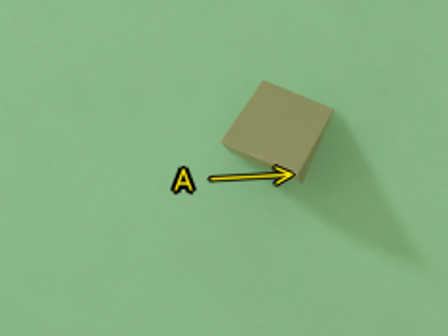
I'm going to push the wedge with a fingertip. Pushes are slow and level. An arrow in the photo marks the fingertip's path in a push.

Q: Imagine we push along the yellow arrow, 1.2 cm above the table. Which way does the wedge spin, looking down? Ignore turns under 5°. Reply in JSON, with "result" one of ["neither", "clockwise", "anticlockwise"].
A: {"result": "anticlockwise"}
